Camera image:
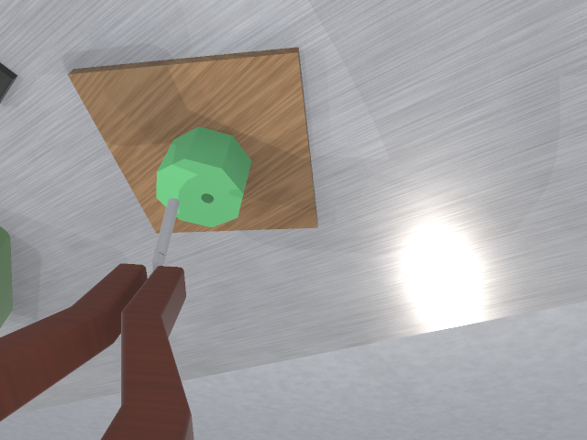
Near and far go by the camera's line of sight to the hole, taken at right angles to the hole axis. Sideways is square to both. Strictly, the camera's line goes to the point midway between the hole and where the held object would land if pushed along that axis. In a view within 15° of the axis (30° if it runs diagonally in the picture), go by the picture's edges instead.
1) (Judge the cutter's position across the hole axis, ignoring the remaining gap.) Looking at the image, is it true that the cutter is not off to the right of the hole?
Yes

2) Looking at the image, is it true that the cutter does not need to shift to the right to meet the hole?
No

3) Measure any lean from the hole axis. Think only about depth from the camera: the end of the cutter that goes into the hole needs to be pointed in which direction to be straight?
Away from the camera

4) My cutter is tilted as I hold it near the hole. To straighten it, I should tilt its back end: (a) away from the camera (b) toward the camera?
b

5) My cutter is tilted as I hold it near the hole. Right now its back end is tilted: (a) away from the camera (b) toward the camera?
a

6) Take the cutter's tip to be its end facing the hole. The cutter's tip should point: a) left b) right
b

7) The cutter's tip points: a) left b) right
a

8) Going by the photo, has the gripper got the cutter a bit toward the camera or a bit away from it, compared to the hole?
A bit toward the camera, 2.8 mm.
